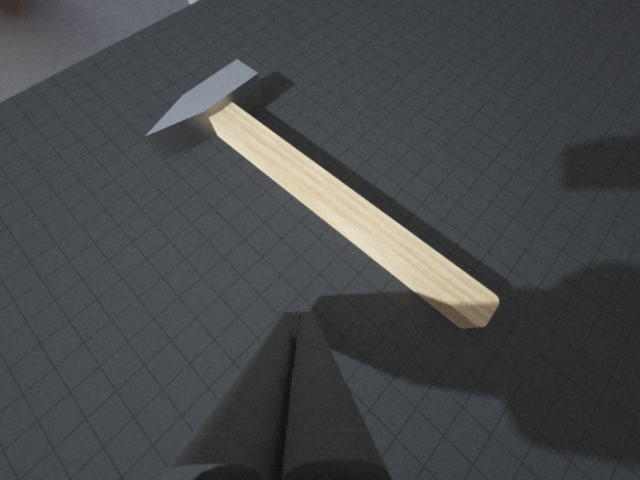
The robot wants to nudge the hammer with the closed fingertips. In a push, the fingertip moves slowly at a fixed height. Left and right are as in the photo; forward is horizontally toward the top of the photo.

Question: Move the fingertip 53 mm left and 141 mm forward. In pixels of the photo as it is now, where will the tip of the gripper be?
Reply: (229, 114)

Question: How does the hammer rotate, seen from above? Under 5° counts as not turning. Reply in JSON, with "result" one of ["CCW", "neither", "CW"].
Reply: {"result": "CCW"}
